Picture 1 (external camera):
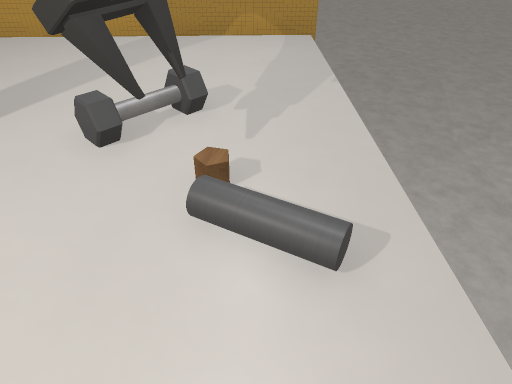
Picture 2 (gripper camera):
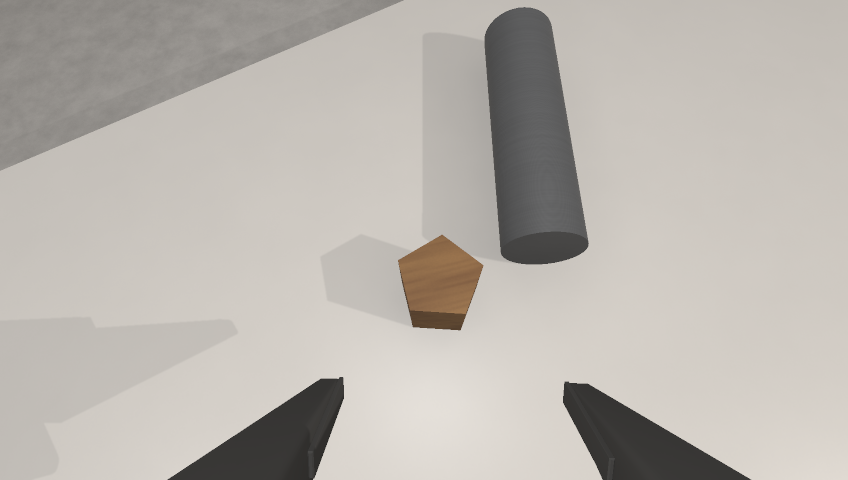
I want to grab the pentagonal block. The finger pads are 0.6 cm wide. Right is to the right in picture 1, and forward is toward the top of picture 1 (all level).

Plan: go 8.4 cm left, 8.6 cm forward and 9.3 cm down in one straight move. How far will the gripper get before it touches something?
About 10.9 cm
